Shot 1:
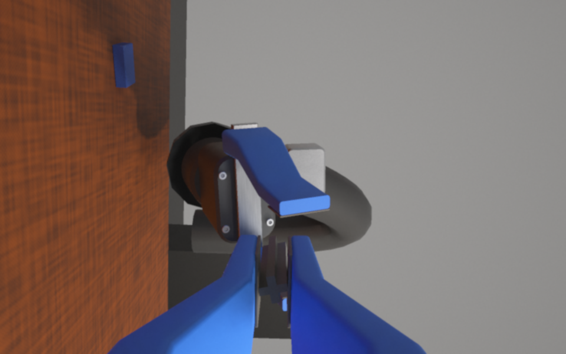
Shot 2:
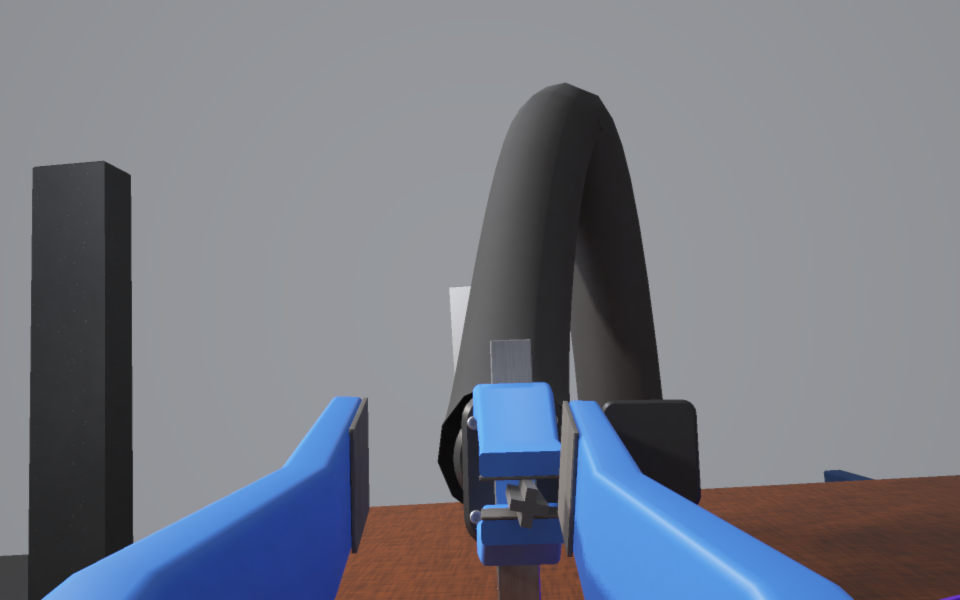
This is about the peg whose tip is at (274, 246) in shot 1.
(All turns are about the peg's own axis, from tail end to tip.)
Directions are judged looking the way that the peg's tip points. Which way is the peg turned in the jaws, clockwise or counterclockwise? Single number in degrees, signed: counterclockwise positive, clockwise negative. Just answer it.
+12
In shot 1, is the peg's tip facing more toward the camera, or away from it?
away
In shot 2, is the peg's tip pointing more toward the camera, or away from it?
toward
